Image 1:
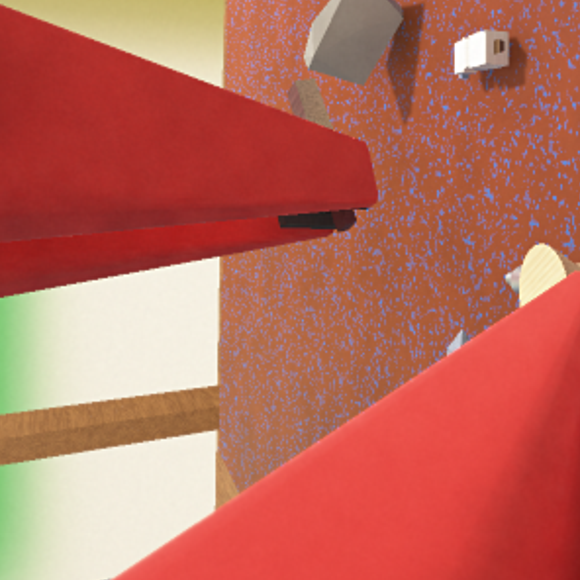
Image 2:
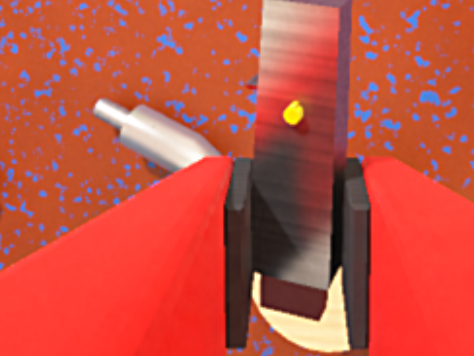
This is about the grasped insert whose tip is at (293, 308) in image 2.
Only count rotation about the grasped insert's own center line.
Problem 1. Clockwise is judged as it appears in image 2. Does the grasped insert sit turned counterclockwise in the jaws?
No
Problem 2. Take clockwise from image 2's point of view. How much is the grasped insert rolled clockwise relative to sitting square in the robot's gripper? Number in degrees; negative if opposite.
18
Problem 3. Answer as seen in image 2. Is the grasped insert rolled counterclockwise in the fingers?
No
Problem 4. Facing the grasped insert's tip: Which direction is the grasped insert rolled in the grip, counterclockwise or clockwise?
Counterclockwise
